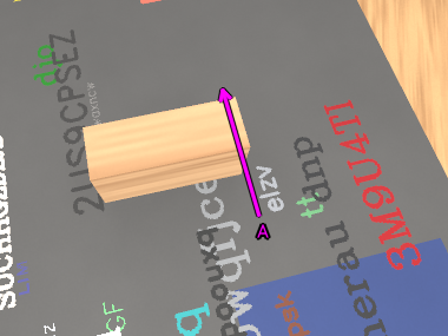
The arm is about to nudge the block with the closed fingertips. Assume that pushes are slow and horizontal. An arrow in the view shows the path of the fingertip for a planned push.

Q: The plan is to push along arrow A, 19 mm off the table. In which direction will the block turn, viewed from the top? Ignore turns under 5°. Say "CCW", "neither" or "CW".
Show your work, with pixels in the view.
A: The push goes from (258, 215) to (222, 90).
In the view, it goes mostly up.
The center of mass is at (167, 152).
The push's line passes right of the center of mass.
Pushing up, right of the center of mass, turns it counterclockwise.
Answer: CCW
